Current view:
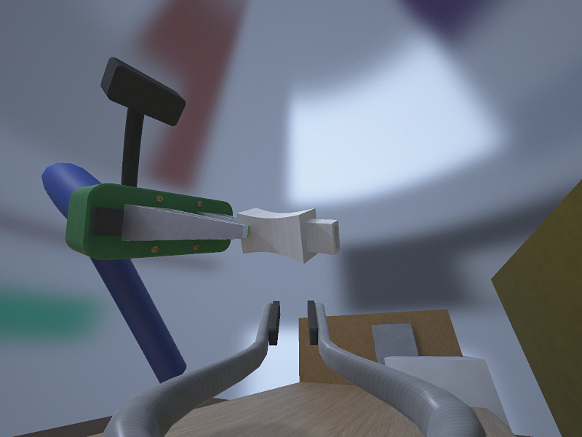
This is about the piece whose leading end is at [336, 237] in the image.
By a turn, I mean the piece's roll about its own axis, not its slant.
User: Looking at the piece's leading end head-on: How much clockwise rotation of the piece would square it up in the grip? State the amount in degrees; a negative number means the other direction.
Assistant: 17
